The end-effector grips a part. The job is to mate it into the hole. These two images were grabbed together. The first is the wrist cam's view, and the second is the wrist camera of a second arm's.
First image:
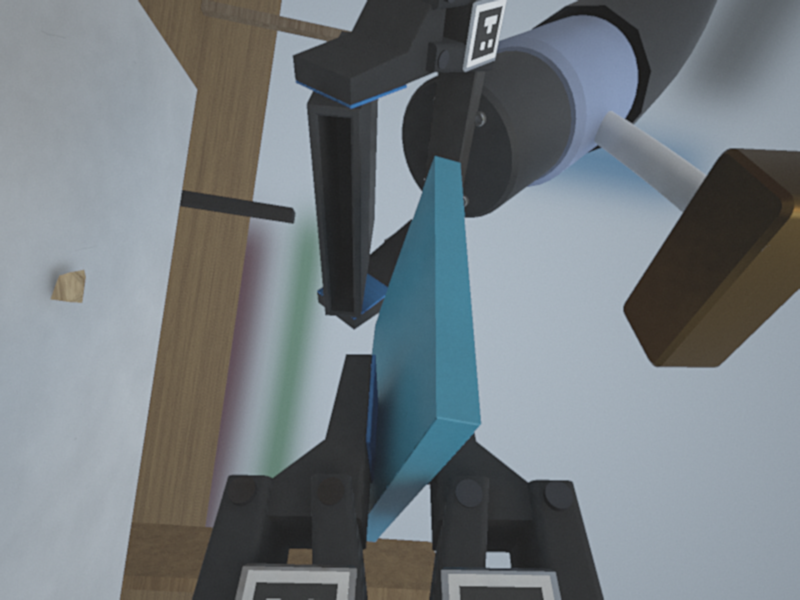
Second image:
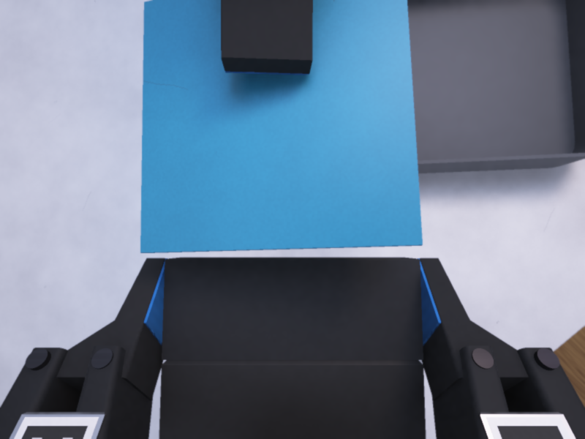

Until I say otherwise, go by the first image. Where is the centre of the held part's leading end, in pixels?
[409, 258]
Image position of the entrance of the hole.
[339, 234]
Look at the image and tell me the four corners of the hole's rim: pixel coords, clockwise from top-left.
[317, 116], [350, 119], [353, 313], [331, 312]
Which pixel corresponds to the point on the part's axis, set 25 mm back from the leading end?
[406, 321]
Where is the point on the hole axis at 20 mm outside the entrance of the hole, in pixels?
[328, 279]
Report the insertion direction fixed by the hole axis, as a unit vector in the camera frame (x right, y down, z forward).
[0.04, -0.72, 0.69]
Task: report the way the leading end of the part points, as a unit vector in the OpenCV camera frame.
[0.05, -0.74, 0.67]
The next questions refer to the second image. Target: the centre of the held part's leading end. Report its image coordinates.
[272, 249]
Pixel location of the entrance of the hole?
[292, 257]
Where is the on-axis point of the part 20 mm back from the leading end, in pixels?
[271, 171]
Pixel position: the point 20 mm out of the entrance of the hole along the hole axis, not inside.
[292, 195]
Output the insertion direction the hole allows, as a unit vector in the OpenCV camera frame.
[0.00, 1.00, -0.08]
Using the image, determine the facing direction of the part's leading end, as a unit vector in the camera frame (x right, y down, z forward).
[0.03, 1.00, -0.09]
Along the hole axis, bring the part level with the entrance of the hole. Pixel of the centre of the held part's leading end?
[272, 261]
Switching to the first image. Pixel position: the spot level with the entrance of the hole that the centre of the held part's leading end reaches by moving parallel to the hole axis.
[409, 252]
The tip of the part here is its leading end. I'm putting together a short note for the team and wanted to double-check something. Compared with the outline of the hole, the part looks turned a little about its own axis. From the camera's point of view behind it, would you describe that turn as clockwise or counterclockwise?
Clockwise
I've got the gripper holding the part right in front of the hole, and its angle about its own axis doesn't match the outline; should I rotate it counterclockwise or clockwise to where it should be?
Rotate it 11° counterclockwise.
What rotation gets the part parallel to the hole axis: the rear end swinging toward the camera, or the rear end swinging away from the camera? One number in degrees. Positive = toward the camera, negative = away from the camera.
+2
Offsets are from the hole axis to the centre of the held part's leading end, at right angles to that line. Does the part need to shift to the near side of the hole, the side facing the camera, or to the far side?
near
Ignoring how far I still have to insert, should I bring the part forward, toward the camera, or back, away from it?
I should bring it forward.
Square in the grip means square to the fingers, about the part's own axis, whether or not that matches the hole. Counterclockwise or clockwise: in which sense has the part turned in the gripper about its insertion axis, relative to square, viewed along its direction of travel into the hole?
Clockwise
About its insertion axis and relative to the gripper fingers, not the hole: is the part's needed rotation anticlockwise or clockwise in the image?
anticlockwise
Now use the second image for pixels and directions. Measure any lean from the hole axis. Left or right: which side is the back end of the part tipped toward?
Left
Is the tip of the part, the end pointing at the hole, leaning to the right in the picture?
Yes
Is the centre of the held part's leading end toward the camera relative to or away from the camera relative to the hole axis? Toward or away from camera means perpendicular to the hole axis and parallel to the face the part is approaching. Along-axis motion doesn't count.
Toward
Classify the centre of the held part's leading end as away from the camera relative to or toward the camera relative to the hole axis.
Toward
